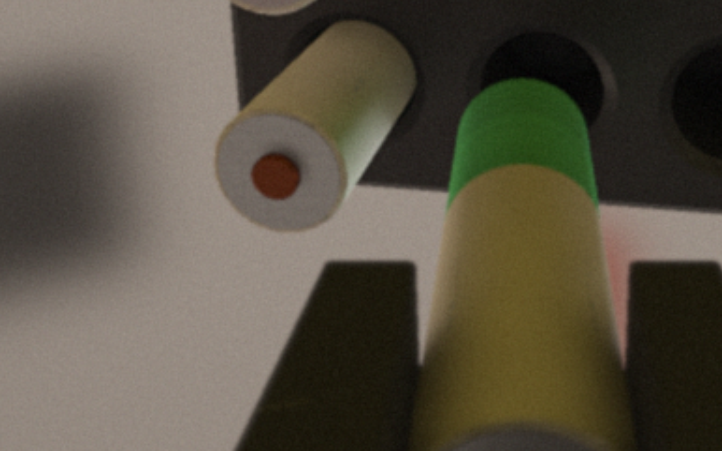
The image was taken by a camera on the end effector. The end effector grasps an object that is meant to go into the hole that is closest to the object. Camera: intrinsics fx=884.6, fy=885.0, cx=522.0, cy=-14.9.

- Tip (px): [522, 137]
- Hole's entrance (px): [540, 95]
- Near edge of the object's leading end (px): [538, 79]
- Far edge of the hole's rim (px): [524, 150]
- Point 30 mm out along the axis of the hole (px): [503, 223]
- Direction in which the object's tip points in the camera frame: [0.00, -0.28, 0.96]
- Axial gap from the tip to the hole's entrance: 0.0118 m
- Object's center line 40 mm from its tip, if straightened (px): [446, 392]
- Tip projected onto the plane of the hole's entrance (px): [534, 95]
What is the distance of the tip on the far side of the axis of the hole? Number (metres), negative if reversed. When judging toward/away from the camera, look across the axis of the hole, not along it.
0.0002
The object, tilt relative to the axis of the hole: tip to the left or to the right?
Left
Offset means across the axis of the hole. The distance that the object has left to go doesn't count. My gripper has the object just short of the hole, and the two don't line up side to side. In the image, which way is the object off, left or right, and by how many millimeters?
Left, 0.6 mm
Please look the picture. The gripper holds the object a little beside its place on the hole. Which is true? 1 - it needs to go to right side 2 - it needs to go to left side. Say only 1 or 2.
1
